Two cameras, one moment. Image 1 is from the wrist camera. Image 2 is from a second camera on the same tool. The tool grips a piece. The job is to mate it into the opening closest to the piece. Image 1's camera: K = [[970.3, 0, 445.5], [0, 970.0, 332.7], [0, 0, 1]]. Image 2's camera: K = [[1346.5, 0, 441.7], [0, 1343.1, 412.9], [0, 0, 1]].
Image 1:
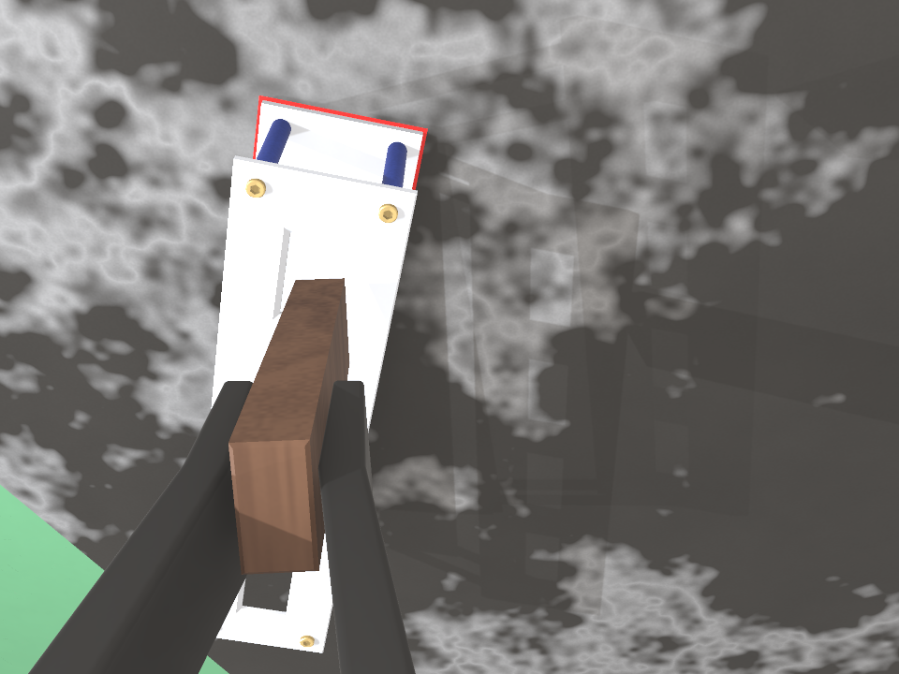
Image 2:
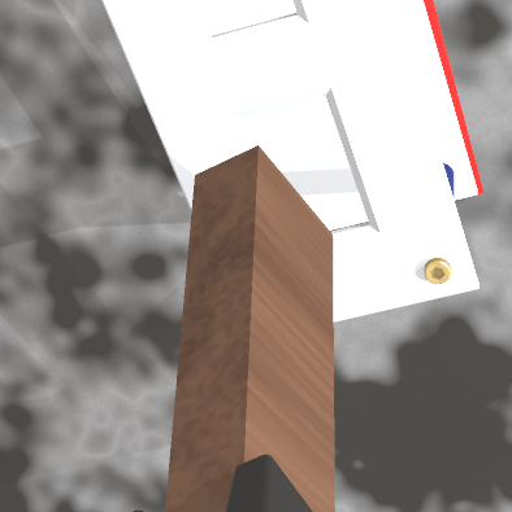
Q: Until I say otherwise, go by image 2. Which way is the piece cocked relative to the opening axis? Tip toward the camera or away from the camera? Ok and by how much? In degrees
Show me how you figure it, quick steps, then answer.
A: Tip at x=265, y=202
30 mm back along its center line: x=259, y=355
If it were straight, that would be at x=237, y=307
The difference has a component of 45.9 px away from the camera
At about 6.36 px/mm, that's 45.9 / 6.36 = 7.2 mm
Its back end leans asin(7.2 / 30) = 14° that way, so its tip points toward the camera
=> Toward, 14°
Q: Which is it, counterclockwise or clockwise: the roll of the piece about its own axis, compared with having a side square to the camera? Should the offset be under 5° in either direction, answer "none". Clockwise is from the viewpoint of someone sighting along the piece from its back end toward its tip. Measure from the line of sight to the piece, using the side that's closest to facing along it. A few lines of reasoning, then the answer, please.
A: Across its tip, its midline runs from x=238, y=214 to x=293, y=190
Square to the camera, that would run from x=233, y=200 to x=298, y=204
So it's rolled about 35° counterclockwise
=> Counterclockwise
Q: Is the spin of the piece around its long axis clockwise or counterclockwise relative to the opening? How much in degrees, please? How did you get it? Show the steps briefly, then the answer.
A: Across its tip, its midline runs from x=238, y=214 to x=293, y=190
Matched to the opening, that would run from x=235, y=210 to x=296, y=195
So it's rolled about 13° counterclockwise
=> Counterclockwise, 13°
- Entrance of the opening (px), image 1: x=312, y=281
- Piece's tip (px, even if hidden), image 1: x=323, y=321
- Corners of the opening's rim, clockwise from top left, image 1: x=289, y=234, x=347, y=244, x=334, y=326, x=278, y=316
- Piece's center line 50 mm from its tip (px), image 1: x=302, y=403
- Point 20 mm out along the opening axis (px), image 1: x=300, y=328
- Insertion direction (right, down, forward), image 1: [0.02, -0.55, 0.84]
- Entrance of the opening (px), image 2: x=307, y=175
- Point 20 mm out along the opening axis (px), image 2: x=293, y=236
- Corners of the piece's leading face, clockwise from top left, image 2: x=201, y=173, x=257, y=146, x=327, y=230, x=273, y=253
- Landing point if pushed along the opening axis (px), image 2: x=275, y=167
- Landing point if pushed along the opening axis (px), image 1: x=329, y=294
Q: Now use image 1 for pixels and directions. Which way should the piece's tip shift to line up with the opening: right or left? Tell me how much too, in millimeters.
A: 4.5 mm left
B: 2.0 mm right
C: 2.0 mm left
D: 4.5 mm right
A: A
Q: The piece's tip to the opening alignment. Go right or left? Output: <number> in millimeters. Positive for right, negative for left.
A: -4.5
